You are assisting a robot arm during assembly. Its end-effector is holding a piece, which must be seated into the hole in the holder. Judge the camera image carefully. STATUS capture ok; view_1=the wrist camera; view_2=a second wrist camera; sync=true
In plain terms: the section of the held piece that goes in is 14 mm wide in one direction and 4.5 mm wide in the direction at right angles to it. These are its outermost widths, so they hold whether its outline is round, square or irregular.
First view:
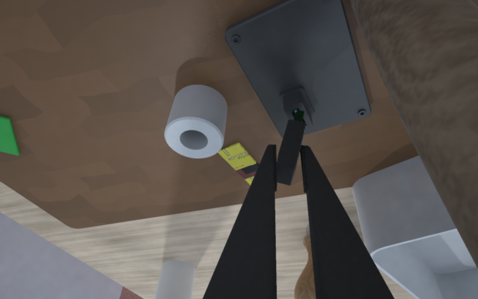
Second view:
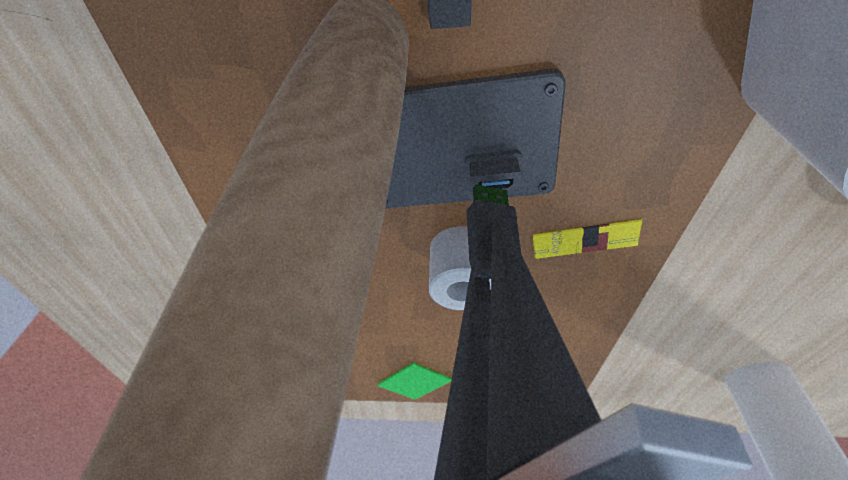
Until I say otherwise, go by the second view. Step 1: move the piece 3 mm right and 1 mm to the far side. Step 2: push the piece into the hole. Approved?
Not yet. Swing the piece's tail end 16° to the near side, pivoting on its leading end. Roll it 26° counterclockwise, as seen from its tail end. Then make that move, and guide it straight in.
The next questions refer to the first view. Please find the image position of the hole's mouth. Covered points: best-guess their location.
(298,118)
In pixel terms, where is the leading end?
(298,118)
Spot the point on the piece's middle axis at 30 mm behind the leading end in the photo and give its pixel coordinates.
(287,163)
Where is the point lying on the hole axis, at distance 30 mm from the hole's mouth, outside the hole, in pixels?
(303,158)
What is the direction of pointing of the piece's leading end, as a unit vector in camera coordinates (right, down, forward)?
[0.30, -0.78, 0.55]
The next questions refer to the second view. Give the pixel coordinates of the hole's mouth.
(495,184)
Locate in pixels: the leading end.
(489,189)
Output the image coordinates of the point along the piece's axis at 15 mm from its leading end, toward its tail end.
(491,221)
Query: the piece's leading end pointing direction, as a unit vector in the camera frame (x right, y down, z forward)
[0.00, -0.88, 0.47]
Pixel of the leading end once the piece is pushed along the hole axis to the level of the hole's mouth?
(488,184)
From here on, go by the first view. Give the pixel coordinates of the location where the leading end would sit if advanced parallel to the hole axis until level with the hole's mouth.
(298,114)
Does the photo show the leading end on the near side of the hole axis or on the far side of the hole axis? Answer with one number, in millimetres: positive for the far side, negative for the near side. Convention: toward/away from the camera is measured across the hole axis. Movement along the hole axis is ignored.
-3
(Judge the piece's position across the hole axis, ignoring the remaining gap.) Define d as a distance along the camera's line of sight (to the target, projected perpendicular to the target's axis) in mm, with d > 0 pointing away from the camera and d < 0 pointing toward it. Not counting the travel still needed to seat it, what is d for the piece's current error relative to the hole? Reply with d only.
-3
